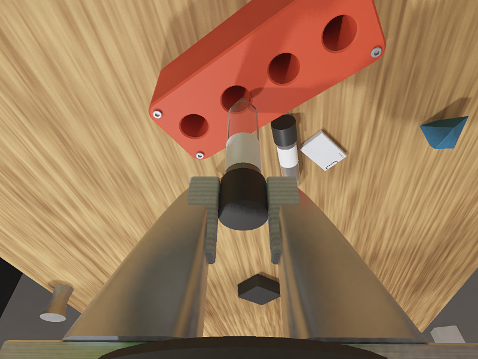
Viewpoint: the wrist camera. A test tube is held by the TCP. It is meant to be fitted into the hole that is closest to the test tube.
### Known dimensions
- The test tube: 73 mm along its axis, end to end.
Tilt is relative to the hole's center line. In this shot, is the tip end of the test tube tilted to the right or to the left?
It's tilted to the right.

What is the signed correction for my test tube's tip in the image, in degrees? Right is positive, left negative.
-4°

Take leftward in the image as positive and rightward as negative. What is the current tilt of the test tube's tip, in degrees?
-4°

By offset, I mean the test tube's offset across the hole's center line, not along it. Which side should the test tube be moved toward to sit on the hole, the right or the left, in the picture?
left

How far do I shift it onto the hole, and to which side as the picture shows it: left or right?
3.3 mm to the left

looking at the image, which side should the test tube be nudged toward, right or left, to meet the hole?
left
